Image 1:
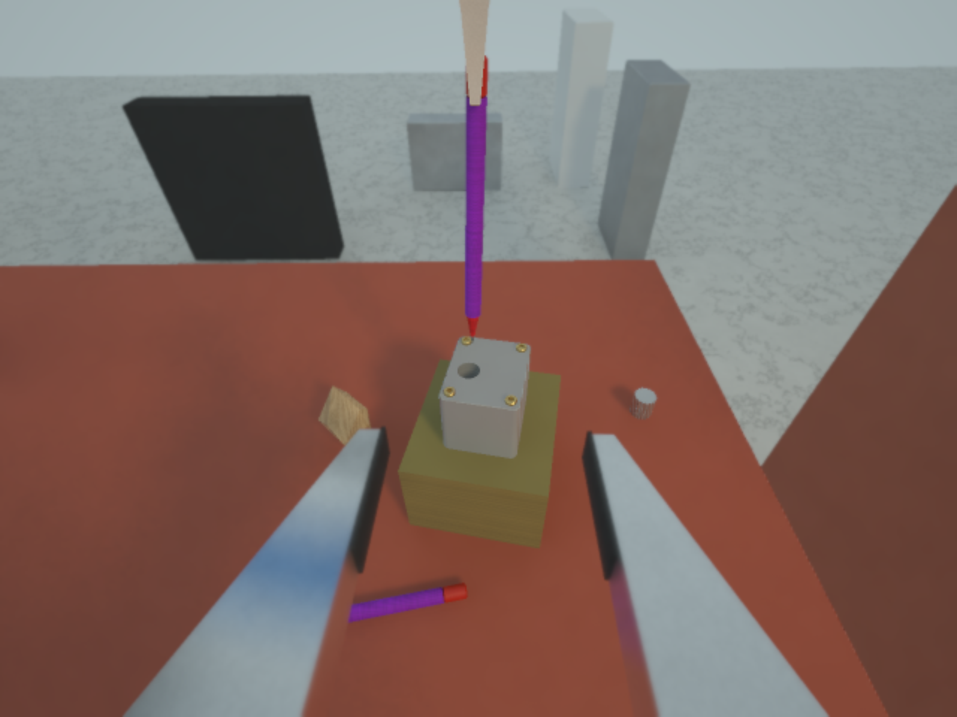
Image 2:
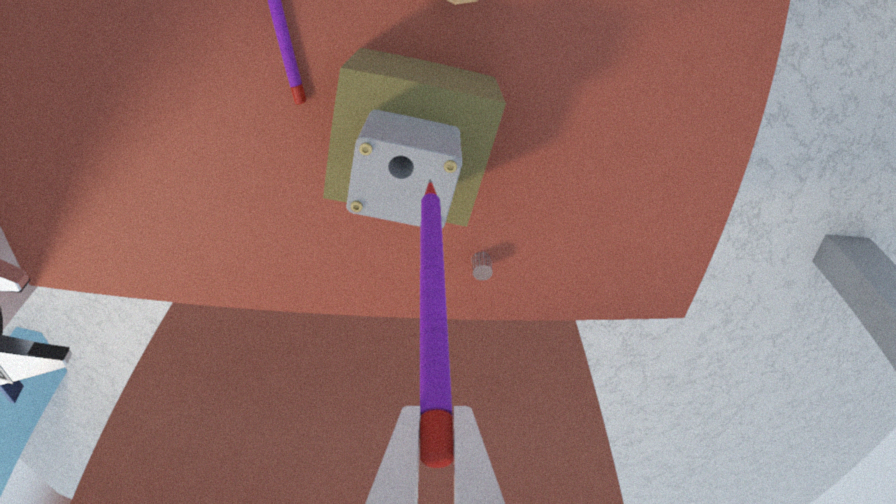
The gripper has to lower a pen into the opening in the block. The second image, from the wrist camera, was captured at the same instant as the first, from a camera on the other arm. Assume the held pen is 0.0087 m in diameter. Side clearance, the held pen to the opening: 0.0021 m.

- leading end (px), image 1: [472, 342]
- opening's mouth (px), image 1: [468, 370]
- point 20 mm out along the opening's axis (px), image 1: [467, 344]
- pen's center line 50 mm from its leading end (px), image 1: [473, 266]
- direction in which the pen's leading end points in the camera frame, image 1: [-0.02, 0.76, 0.65]
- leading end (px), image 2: [430, 179]
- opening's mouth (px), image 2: [401, 167]
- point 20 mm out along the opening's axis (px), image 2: [397, 186]
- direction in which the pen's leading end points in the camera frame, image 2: [-0.04, -0.61, 0.80]
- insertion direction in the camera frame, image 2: [0.00, -0.58, 0.81]
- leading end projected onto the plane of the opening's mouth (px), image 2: [430, 172]
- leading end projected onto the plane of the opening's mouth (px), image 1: [472, 352]

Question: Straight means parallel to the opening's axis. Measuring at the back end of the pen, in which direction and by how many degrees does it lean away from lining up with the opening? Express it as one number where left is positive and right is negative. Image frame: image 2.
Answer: -2°

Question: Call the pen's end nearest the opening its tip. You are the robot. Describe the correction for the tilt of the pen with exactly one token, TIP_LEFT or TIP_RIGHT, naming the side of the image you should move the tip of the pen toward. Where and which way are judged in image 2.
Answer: TIP_RIGHT

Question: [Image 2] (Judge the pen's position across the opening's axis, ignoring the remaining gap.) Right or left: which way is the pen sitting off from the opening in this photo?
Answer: right

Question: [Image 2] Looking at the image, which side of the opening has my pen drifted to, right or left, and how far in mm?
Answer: Right, 15.0 mm

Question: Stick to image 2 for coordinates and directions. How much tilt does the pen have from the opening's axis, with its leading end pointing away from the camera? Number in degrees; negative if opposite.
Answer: -1
